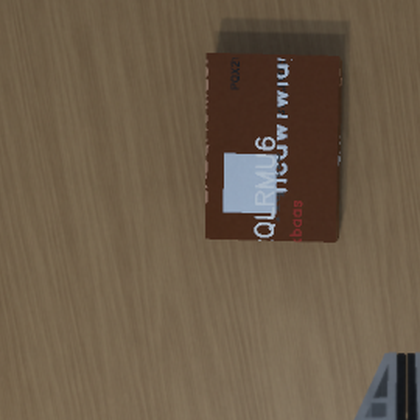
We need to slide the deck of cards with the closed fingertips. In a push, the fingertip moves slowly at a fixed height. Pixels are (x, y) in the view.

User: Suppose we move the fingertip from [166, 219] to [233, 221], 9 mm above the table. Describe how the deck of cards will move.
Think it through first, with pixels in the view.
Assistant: In the view, it goes mostly right.
The center of mass is at [274, 149].
The push's line passes below the center of mass.
Pushing right, below the center of mass, turns it counterclockwise.
Answer: It slides, and turns counterclockwise by about 15° (seen from above).
